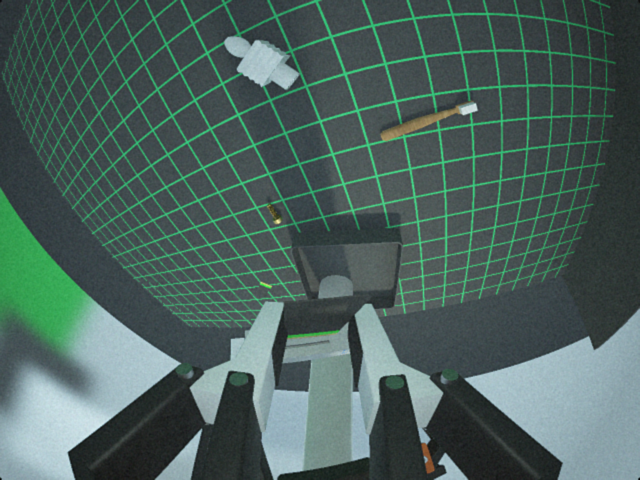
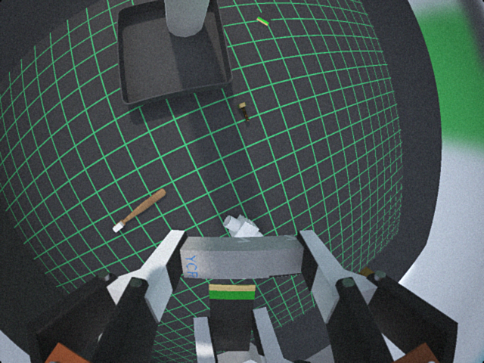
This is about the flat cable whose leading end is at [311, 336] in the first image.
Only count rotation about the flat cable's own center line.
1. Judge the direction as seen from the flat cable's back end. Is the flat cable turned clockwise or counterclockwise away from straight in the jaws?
counterclockwise
